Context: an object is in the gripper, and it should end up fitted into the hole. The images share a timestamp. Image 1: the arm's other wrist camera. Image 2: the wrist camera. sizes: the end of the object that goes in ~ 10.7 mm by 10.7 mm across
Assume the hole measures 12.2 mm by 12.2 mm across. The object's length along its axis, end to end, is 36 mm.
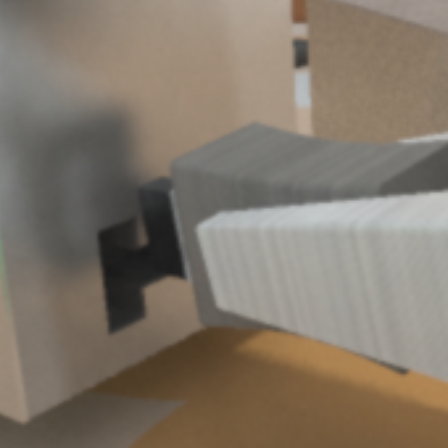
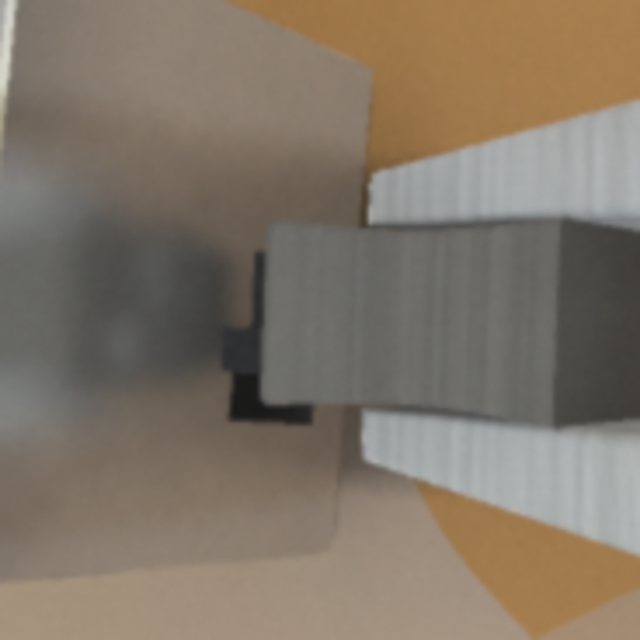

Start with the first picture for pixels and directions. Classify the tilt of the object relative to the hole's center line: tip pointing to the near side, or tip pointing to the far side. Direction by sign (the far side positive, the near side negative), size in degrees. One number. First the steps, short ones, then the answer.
If it were straight, the object would be seen about 47° from end-on
It's seen about 45° from end-on
Its rear end leans 47 - 45 = 2° to the near side, so its tip points to the far side
Final answer: 2

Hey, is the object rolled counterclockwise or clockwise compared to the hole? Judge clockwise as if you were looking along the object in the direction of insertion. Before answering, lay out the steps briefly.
Across its tip, its midline runs from (167, 173) to (183, 253)
Matched to the hole, that would run from (170, 172) to (181, 254)
So it's rolled about 5° counterclockwise
Final answer: Counterclockwise

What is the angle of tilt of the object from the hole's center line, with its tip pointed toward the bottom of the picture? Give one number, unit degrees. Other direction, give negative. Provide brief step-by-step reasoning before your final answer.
Tip at (175, 214)
10 mm back along its center line: (238, 224)
If it were straight, that would be at (239, 228)
The difference has a component of 4.2 px toward the top of the picture
At about 8.83 px/mm, that's 4.2 / 8.83 = 0.5 mm
Its rear end leans asin(0.5 / 10) = 3° that way, so its tip points toward the bottom of the picture
Final answer: 3
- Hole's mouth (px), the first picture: (143, 266)
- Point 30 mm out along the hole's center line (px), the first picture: (347, 323)
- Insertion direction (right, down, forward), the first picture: [-0.79, -0.18, 0.58]
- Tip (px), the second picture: (262, 310)
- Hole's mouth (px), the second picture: (278, 355)
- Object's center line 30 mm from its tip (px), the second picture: (555, 322)
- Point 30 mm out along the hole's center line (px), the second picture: (566, 372)
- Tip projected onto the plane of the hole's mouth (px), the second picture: (241, 310)
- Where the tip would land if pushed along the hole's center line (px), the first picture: (161, 210)
